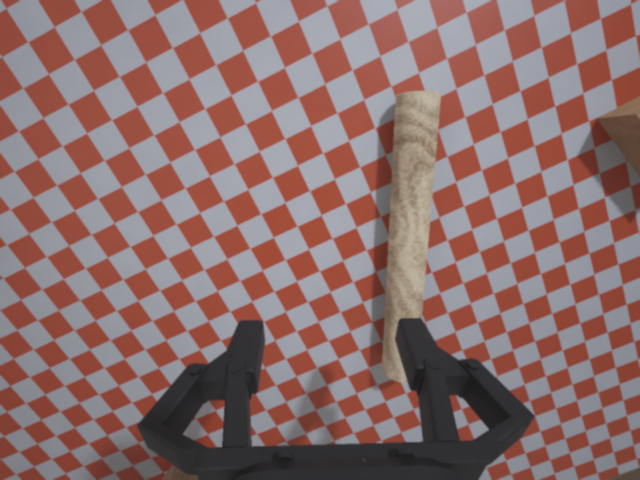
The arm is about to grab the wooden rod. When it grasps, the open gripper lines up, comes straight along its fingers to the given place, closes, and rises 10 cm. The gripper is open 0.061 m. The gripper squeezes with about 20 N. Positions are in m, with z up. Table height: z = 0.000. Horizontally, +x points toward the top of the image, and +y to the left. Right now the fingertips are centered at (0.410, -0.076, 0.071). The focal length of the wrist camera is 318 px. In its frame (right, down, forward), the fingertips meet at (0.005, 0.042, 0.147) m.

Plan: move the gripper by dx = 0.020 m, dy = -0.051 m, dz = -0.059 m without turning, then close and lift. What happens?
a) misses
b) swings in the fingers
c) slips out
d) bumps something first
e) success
e

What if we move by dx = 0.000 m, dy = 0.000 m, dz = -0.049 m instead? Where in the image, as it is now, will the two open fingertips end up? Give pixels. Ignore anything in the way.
(275, 286) and (375, 285)

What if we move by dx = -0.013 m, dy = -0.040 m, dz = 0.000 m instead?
(350, 353) and (476, 351)

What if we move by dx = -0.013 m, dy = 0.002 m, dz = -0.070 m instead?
(276, 290) and (365, 289)

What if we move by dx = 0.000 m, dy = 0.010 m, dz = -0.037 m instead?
(255, 296) and (362, 294)

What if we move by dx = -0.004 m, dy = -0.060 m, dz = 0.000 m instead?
(393, 335) and (520, 333)

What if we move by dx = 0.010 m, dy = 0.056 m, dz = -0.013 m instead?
(151, 301) and (278, 299)

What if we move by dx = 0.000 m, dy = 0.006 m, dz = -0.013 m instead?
(255, 316) and (377, 315)

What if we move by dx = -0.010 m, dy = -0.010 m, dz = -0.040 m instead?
(291, 308) and (394, 306)
